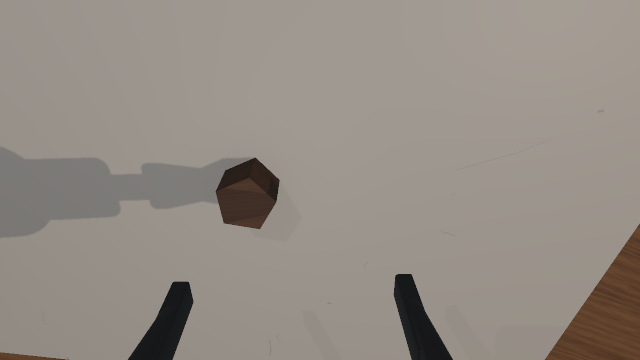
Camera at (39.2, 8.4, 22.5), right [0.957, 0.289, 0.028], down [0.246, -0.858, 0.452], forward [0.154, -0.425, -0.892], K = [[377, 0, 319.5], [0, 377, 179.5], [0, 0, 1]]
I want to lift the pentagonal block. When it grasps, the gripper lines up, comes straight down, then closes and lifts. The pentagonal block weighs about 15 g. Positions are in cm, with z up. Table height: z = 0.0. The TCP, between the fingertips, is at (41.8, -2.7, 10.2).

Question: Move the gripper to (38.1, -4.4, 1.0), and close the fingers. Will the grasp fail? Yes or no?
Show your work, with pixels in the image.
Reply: Open fingertips: (169, 197) and (302, 193)
Their height above the table: 1.0 cm
Way in: clear.
The fingers overlap it by 1.9 cm from their tips.
Width at the pads: 3.3 cm
Once gripped, the pads press on it about 20° from head-on.
Weight: about 15 g
Center of mass: (248, 193), 0.3 cm horizontally from the middle of where it's gripped
The pads can hold that.
Answer: No

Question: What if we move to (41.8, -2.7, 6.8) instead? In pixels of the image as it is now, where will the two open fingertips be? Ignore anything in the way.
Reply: (210, 242) and (380, 237)

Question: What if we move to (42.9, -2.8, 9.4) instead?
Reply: (222, 284) and (412, 278)
